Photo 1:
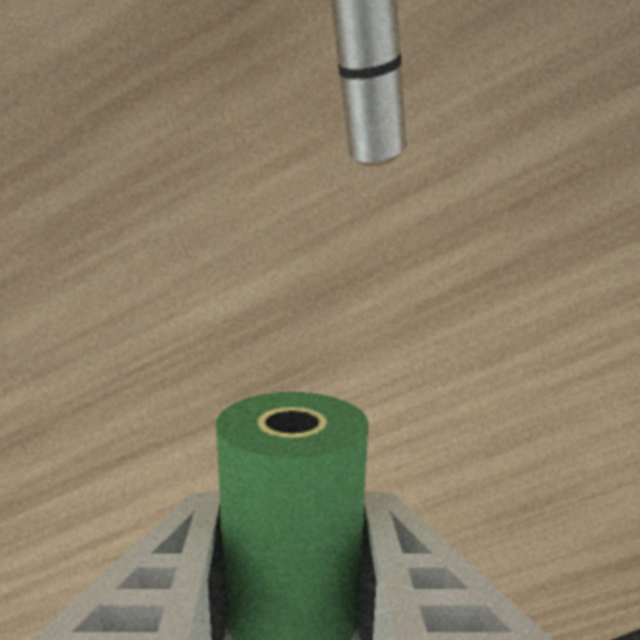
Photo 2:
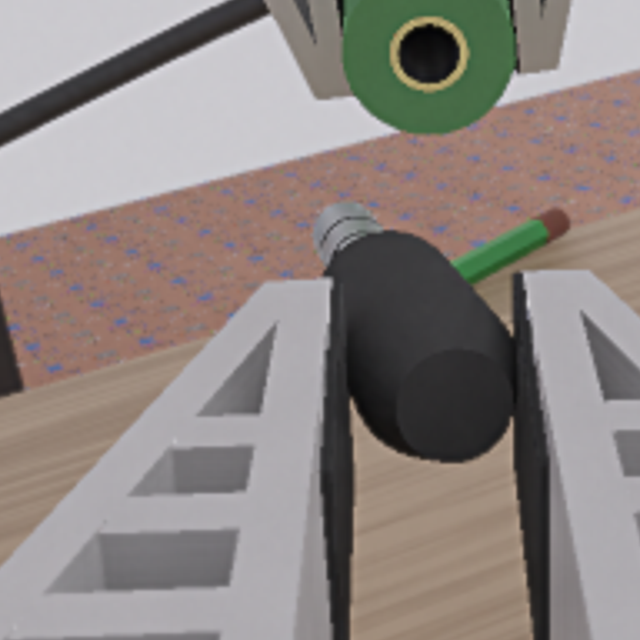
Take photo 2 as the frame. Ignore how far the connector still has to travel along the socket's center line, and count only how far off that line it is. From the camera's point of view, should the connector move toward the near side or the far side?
Toward the near side.
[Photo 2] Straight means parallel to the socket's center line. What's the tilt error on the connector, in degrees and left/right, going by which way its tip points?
8° left
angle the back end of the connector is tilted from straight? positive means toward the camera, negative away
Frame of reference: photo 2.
+15°
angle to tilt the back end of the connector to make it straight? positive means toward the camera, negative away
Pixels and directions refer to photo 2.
-15°
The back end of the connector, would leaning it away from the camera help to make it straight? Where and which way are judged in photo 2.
Yes
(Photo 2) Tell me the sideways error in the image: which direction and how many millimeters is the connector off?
Left, 8 mm
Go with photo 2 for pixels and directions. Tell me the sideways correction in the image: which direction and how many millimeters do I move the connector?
Right, 8 mm
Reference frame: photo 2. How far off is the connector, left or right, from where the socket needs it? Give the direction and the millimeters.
8 mm left
